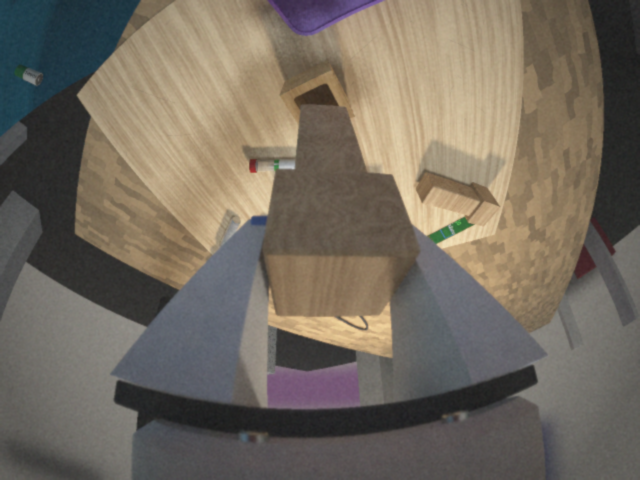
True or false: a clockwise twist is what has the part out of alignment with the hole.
True
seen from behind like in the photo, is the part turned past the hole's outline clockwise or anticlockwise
clockwise
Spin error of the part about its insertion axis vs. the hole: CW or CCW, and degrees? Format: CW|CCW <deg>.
CW 30.7
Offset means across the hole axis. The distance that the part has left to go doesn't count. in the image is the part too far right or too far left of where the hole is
too far right
